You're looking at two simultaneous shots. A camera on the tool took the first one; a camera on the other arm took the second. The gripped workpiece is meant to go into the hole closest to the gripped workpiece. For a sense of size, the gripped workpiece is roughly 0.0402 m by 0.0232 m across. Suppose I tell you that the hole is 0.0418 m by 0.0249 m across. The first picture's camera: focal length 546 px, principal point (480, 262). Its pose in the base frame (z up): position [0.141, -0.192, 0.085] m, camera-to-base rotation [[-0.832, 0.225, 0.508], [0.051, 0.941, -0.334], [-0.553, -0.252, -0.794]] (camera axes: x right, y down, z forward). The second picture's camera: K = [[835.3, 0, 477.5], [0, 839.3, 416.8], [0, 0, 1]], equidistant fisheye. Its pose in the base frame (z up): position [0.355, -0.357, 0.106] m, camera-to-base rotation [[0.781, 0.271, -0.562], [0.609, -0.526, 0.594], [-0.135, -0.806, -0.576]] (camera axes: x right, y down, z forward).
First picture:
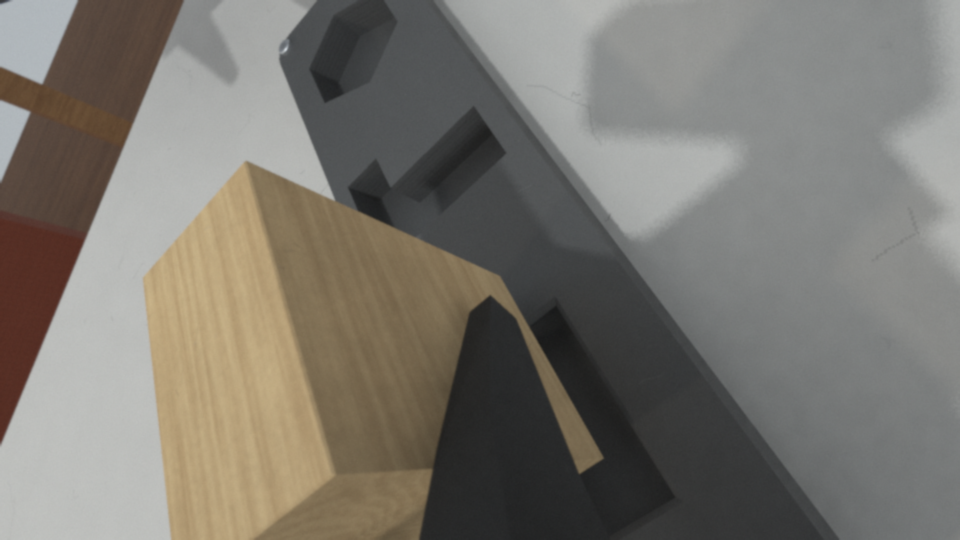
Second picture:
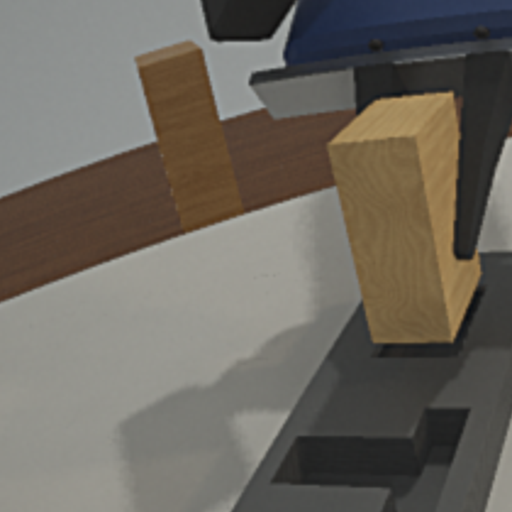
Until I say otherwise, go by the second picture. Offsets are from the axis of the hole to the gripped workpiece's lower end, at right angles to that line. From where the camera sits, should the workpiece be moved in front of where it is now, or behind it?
behind

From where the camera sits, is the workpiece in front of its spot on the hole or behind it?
in front

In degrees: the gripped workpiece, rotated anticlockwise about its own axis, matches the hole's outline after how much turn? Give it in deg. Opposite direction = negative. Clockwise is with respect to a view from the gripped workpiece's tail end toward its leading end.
0

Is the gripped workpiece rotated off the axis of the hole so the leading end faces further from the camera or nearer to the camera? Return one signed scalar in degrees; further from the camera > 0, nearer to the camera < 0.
0

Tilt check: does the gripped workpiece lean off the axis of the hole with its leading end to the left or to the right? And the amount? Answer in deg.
0°
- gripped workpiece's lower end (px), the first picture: (501, 391)
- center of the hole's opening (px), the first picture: (556, 425)
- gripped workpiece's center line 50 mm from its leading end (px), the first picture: (283, 361)
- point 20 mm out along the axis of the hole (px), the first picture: (503, 423)
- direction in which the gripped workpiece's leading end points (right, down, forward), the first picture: [0.55, 0.26, 0.79]
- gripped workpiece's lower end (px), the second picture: (430, 307)
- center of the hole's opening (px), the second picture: (432, 319)
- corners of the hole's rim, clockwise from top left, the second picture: (412, 289), (484, 286), (456, 354), (375, 355)
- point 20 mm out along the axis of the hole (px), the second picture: (421, 261)
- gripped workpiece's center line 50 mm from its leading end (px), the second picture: (399, 146)
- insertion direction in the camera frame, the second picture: [0.13, 0.81, 0.58]
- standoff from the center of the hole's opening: 9.1 mm
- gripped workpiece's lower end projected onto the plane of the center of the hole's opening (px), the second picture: (434, 333)
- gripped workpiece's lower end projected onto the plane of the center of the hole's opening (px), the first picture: (524, 394)
